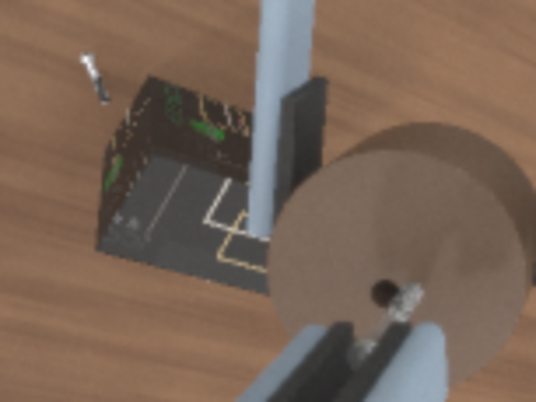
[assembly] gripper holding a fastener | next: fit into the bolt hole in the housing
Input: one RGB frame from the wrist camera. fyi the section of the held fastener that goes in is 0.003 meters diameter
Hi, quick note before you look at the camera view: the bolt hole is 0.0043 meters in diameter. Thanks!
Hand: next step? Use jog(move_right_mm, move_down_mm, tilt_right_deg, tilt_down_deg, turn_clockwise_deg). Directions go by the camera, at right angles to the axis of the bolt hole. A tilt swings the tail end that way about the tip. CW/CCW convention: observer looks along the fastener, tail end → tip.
jog(-3.7, 0.3, -1, 0, 0)
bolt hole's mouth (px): (385, 293)
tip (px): (411, 292)
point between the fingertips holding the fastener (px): (376, 361)
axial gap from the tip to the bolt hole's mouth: 0.2 mm
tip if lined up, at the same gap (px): (385, 294)
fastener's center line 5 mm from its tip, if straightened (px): (399, 308)
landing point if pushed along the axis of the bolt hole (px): (412, 291)
